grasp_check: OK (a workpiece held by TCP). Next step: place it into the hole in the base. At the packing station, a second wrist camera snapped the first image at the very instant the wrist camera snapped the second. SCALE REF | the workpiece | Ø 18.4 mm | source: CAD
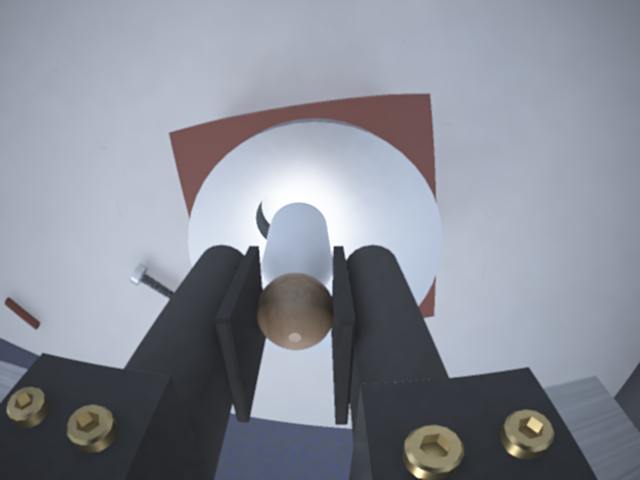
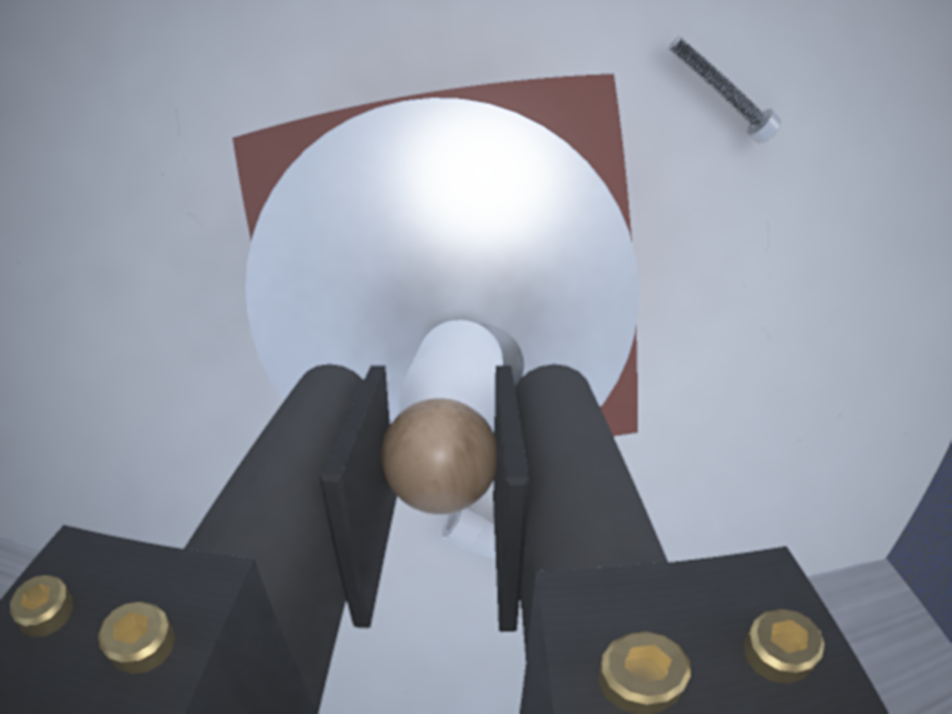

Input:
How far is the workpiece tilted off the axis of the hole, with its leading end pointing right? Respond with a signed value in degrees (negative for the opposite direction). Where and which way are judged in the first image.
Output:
-1.8
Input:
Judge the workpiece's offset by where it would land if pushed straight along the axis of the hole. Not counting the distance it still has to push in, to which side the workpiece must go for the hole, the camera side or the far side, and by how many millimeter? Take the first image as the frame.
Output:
To the camera side, 1.4 mm.
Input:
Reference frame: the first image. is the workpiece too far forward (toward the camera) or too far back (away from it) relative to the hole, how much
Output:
too far back, 1.4 mm
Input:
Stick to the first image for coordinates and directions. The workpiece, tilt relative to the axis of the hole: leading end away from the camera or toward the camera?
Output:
Toward
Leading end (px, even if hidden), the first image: (298, 228)
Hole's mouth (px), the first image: (286, 219)
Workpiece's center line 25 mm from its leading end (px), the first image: (297, 268)
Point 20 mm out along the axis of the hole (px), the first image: (280, 245)
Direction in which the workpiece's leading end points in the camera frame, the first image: [-0.04, -0.44, 0.90]
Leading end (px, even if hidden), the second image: (460, 360)
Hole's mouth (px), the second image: (479, 366)
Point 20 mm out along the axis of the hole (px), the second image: (478, 405)
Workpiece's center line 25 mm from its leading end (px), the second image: (450, 406)
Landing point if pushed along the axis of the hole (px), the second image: (460, 357)
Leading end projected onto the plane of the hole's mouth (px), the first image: (299, 225)
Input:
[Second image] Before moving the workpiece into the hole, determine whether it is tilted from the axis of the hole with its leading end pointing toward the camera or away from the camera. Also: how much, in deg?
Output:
2.5° away
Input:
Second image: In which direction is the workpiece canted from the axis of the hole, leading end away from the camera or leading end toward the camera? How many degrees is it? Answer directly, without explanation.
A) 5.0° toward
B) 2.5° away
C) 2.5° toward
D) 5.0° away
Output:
B
